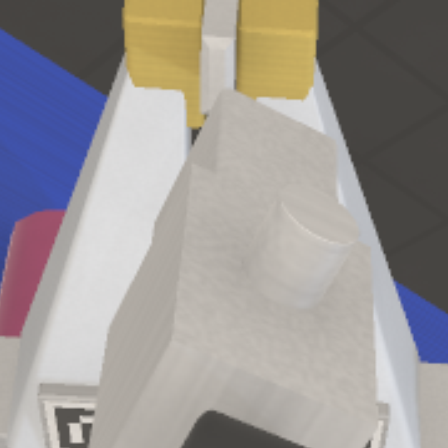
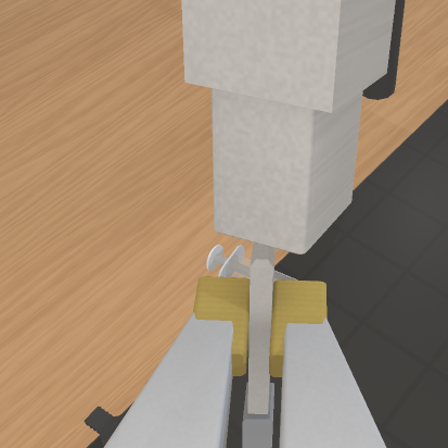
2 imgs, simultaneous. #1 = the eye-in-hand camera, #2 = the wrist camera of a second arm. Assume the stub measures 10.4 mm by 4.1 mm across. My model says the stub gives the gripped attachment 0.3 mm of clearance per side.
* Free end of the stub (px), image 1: [216, 80]
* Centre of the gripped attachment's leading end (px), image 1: [244, 184]
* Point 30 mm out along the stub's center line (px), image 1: [204, 205]
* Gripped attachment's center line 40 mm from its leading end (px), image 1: [231, 379]
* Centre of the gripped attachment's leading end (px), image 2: [286, 215]
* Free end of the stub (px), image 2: [263, 247]
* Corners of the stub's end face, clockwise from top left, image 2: [259, 236], [269, 237], [267, 259], [256, 258]
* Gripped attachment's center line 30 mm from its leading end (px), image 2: [295, 27]
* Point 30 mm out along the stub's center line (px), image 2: [267, 85]
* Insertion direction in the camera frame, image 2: [-0.09, 0.85, 0.51]
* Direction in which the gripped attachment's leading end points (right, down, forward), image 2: [-0.09, 0.85, 0.51]
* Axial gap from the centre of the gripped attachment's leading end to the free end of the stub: 10.9 mm
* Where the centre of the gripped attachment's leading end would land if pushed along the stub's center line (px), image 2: [284, 271]
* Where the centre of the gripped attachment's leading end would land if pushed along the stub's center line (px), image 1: [247, 141]

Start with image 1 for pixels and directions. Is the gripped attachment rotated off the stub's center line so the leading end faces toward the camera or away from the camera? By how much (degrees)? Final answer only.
0°

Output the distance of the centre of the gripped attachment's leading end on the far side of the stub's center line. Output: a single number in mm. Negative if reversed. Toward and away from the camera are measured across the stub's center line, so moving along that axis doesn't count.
7.8

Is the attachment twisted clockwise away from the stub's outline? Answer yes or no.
Yes

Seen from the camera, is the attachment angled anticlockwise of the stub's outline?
No

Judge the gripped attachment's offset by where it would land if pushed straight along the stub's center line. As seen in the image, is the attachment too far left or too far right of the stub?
Too far right

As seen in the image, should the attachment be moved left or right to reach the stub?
Left
